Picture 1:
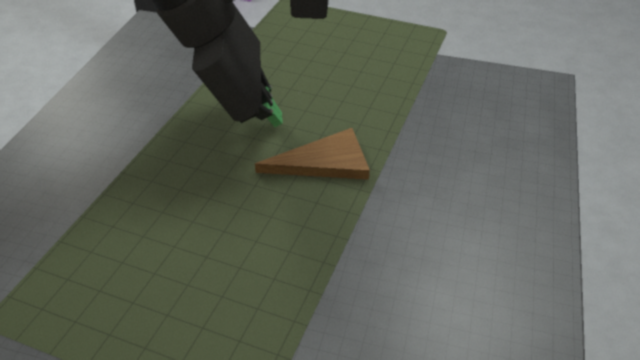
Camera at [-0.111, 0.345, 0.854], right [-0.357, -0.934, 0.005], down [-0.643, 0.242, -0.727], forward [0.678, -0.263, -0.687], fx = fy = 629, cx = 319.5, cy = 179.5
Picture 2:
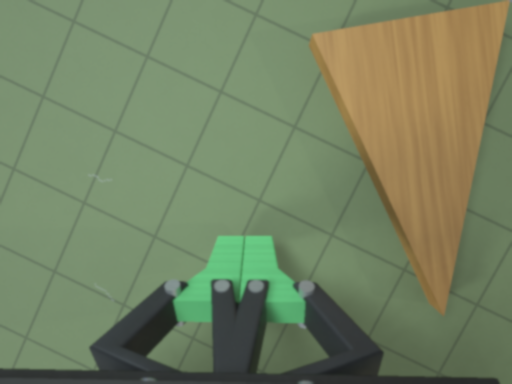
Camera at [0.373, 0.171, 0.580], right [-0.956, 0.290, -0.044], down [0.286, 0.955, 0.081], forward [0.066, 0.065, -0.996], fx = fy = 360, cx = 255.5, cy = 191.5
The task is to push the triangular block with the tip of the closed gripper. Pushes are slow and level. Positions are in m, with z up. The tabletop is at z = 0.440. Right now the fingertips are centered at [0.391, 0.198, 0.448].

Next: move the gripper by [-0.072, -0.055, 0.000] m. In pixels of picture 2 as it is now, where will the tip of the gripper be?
[396, 40]

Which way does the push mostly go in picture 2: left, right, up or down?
up

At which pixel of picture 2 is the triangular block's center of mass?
[414, 123]

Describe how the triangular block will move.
It slides, and turns clockwise by about 30° (seen from above).

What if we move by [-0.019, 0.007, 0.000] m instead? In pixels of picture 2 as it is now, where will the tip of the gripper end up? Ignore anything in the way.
[300, 249]

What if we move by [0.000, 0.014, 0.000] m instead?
[257, 281]

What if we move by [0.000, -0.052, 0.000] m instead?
[203, 110]
